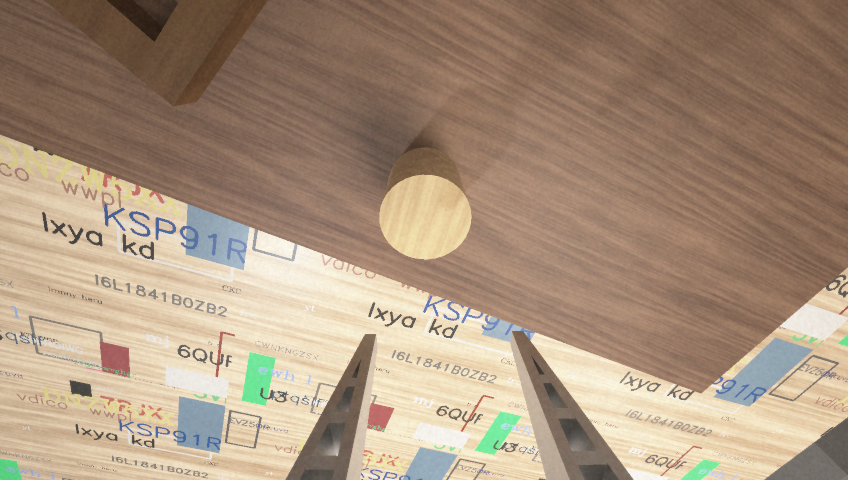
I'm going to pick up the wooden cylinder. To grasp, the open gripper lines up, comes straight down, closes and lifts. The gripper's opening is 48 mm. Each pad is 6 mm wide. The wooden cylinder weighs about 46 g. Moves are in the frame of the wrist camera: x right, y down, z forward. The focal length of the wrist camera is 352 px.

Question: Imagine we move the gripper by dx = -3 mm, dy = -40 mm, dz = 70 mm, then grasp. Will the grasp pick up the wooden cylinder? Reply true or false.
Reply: false

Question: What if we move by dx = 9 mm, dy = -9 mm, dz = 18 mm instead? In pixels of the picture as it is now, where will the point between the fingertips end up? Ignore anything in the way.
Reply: [462, 304]

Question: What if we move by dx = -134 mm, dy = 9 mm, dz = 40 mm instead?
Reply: [155, 334]
